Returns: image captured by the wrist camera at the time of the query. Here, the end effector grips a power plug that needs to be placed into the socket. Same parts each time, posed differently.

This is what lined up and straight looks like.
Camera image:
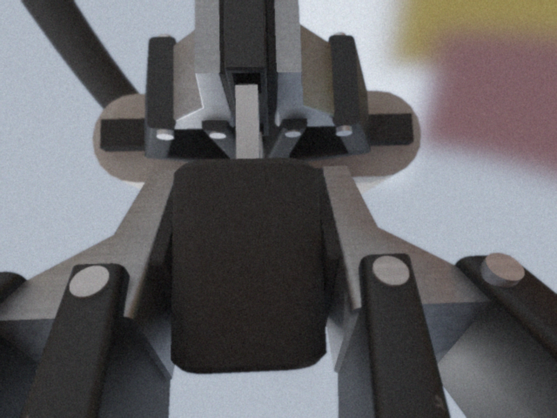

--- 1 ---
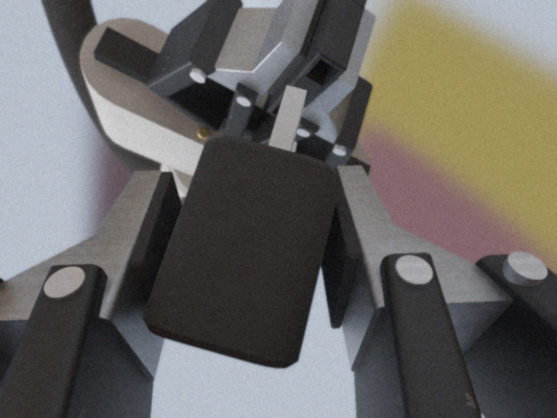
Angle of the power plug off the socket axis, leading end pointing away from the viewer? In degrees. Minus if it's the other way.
-1
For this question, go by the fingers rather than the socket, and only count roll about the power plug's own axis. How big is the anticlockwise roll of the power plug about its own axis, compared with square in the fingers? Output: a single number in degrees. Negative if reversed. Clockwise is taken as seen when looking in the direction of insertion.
-1
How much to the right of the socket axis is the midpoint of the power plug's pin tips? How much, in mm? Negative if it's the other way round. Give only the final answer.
+0.2

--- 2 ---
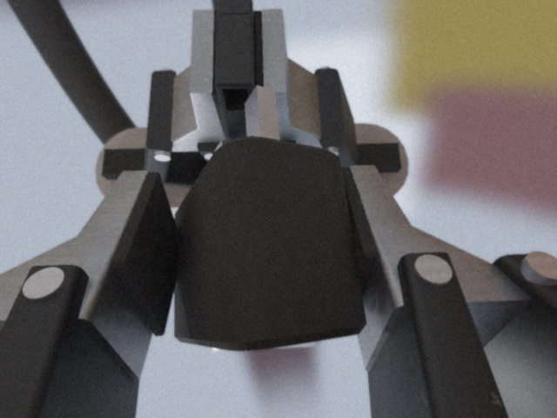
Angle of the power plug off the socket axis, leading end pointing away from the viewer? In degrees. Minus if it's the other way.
+1
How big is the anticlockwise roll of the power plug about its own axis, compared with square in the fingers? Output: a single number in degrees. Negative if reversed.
-26
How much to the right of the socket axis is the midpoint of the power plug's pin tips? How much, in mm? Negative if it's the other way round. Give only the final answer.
-0.3

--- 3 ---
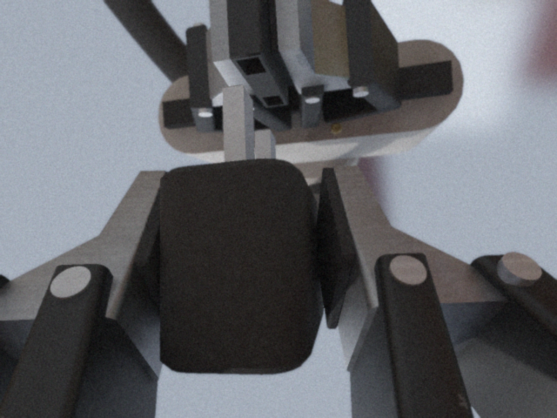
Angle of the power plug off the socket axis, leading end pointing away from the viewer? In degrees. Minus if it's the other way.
+5
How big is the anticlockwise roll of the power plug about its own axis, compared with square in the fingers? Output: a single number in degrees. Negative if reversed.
+12
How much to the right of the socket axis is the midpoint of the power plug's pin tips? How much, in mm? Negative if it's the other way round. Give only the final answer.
-2.9

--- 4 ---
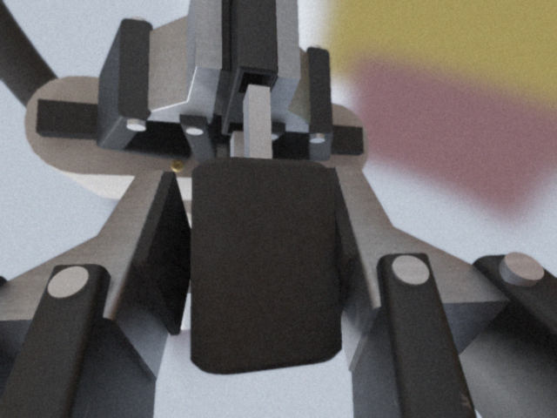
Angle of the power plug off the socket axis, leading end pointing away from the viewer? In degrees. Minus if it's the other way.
0
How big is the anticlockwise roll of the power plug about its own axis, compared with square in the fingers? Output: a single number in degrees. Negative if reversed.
-14
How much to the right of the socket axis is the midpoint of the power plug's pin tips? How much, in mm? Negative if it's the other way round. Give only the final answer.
+0.4

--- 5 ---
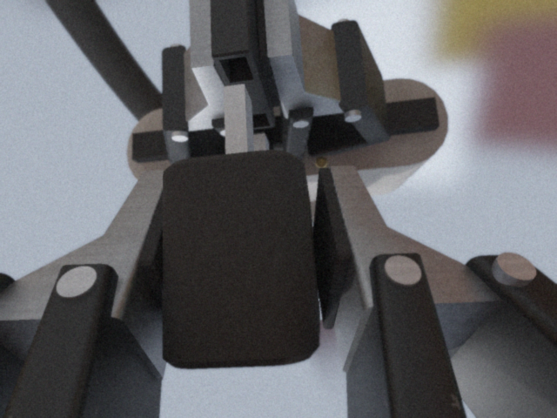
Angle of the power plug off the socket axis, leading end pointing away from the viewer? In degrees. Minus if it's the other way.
0
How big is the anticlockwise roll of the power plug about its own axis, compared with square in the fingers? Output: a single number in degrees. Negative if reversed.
+9
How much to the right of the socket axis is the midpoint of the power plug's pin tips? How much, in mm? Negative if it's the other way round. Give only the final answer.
-0.1

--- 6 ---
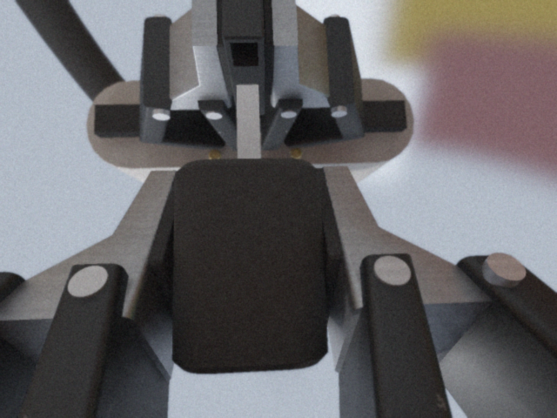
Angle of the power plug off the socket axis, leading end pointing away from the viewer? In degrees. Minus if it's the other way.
0
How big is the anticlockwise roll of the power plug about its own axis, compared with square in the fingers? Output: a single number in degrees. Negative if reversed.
-1
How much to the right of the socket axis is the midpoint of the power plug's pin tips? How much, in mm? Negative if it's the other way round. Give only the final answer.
+0.5

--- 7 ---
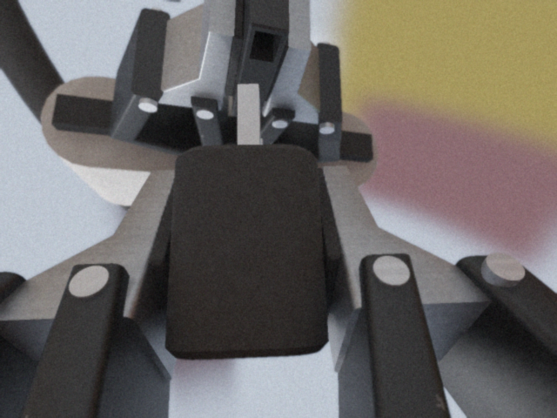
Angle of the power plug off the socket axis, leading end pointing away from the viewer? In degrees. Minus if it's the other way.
0
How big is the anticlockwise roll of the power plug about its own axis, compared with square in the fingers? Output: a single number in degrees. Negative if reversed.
0
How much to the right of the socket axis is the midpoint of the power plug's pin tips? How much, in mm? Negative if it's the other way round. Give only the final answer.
-0.5
